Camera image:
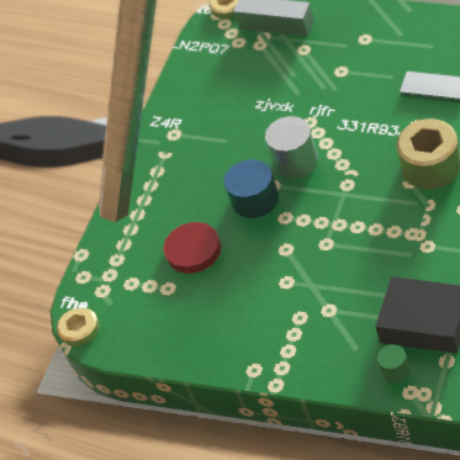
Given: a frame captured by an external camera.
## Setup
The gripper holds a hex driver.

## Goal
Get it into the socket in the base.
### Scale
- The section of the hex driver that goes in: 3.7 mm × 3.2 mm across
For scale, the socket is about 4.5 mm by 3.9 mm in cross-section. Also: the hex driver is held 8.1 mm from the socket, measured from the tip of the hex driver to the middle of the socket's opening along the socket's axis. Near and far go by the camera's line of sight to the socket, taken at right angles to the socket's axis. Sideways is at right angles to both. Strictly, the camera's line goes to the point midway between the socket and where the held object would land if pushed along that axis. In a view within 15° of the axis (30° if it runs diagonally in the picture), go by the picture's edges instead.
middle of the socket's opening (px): [426, 140]
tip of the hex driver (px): [113, 211]
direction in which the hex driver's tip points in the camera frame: [-0.30, 0.60, 0.74]
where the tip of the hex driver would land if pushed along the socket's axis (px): [131, 250]
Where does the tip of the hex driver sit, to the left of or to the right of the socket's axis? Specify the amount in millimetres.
left, 39.7 mm
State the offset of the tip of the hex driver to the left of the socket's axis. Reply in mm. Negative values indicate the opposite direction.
39.7
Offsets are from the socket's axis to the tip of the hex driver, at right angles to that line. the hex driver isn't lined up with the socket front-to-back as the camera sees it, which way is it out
forward, toward the camera
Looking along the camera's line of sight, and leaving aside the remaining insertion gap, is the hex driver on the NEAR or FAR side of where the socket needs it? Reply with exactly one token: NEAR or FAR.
NEAR
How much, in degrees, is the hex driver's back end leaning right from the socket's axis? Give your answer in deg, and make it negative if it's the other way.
19
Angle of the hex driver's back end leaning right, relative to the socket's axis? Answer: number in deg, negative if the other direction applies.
19
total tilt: 20 deg
